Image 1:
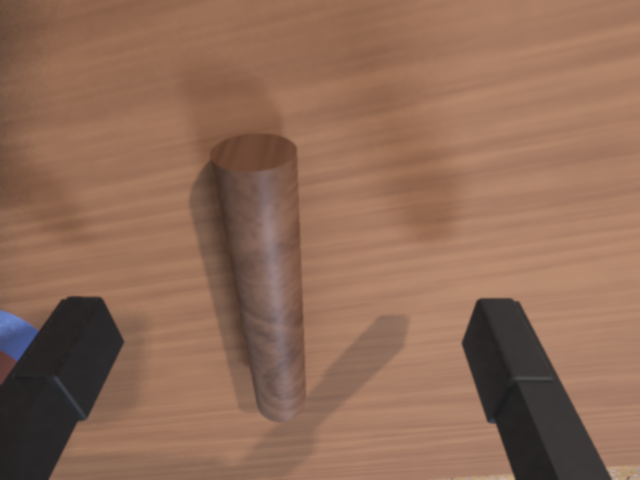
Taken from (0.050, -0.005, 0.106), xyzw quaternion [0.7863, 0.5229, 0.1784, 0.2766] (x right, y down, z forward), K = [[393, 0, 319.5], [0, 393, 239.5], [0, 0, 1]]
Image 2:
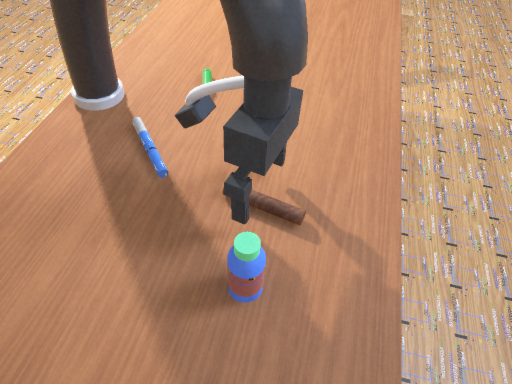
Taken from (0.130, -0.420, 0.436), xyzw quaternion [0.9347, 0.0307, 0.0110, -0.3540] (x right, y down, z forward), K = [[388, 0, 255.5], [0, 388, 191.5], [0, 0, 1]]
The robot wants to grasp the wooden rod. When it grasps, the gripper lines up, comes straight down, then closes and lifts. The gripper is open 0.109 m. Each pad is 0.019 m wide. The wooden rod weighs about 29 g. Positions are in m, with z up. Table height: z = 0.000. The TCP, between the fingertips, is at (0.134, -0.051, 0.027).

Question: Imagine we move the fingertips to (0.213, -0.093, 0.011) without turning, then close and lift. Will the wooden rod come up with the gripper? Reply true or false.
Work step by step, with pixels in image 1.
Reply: Open fingertips: (172, 415) and (398, 417)
Their height above the table: 0.011 m
Way in: clear.
Between the pads: nothing. They close 0.007 m to the side of it.
Answer: false
